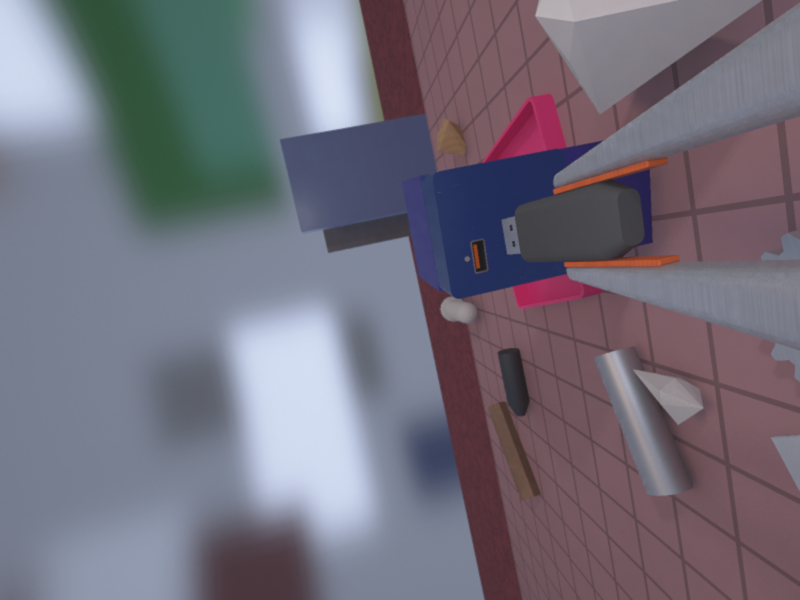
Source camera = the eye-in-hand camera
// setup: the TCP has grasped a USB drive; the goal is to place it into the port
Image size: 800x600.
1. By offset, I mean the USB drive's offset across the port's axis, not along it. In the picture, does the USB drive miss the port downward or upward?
It misses upward in the picture.
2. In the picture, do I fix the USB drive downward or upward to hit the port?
Fix it downward in the picture.
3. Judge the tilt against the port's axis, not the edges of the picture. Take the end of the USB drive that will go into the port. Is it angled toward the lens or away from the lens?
Toward the lens
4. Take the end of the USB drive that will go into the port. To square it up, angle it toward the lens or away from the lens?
Away from the lens
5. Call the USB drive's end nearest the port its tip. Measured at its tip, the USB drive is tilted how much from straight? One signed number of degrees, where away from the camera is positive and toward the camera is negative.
-2°
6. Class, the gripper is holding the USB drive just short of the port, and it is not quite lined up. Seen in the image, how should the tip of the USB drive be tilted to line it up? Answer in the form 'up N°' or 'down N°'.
up 9°
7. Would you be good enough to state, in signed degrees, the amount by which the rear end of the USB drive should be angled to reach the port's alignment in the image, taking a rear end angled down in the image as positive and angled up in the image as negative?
+9°
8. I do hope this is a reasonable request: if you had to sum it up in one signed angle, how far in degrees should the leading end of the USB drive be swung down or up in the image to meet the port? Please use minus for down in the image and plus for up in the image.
+9°
